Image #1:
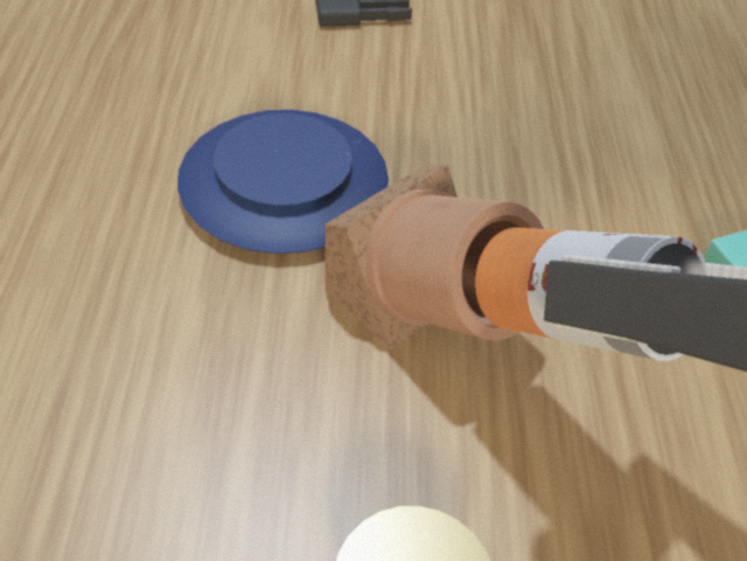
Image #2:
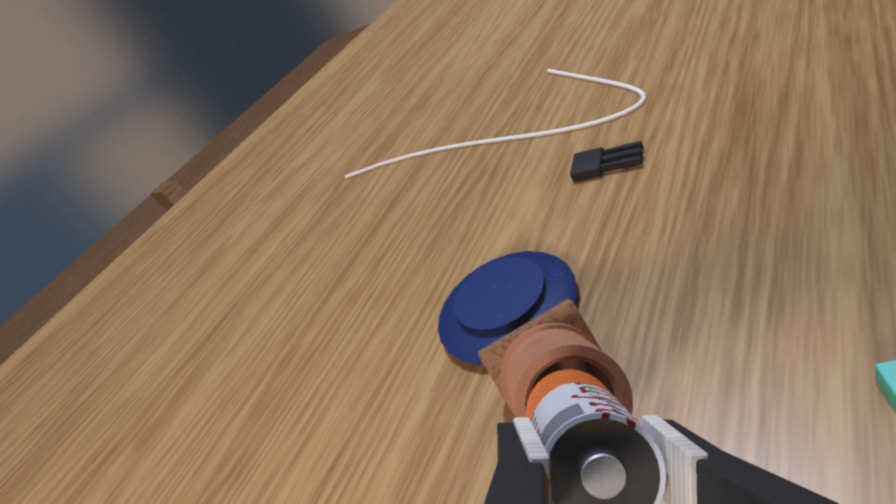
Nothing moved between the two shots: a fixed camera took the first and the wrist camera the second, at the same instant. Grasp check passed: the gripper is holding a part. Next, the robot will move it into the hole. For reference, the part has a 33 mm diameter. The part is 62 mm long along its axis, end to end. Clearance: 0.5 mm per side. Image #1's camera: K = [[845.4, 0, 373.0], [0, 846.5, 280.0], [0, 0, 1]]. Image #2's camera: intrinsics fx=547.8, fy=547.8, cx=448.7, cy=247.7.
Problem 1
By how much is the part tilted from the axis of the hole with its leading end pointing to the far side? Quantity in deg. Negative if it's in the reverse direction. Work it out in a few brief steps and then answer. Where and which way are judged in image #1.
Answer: Leading end at (514, 278)
10 mm back along its center line: (536, 281)
If it were straight, that would be at (537, 283)
The difference has a component of 1.5 px to the near side
At about 2.16 px/mm, that's 1.5 / 2.16 = 0.7 mm
Its back end leans asin(0.7 / 10) = 4° that way, so its leading end points to the far side
=> 4

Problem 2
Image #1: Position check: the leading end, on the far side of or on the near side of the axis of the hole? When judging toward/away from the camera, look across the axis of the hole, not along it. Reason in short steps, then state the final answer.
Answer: Image #1: leading end at (514, 278), hole at (503, 271)
Image #2: leading end at (570, 413), hole at (573, 403)
Let g be the gap along the axis, d the offset away from image #1's camera, and s the offset downward in image #1
s ≈ 1.6 mm
In image #1 it looks 3.7 mm out along the axis: 0.72 g + 0.69 d = 3.7
In image #2 it looks -3.1 mm across the axis (right is positive): 0.75 d - 0.66 s = -3.1
Solving: g = 7.8 mm, d = -2.7 mm
=> near side

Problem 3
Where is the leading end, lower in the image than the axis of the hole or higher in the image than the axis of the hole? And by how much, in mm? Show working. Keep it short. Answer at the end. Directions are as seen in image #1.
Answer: Leading end at (514, 278), hole at (503, 271)
Gap along the axis ≈ 7.9 mm
Pushed straight in, it lands at (496, 275)
Its miss has a component of 4.7 px toward the bottom of the picture
Scale that way ≈ 3.02 px/mm
Offset = 4.7 / 3.02 = 1.6 mm
=> lower, 1.6 mm
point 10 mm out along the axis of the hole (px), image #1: (525, 275)
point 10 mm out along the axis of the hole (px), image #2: (579, 411)
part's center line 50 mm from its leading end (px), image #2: (595, 460)
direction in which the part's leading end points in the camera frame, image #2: [0.08, 0.03, 1.00]
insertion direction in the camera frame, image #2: [0.01, -0.01, 1.00]
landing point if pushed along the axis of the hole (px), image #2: (566, 407)

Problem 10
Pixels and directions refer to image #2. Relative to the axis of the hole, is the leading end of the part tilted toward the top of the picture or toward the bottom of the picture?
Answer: down

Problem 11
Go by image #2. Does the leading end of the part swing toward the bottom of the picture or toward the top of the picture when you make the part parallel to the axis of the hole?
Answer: up

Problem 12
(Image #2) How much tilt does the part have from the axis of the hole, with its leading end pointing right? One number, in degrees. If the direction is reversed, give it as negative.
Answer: 4
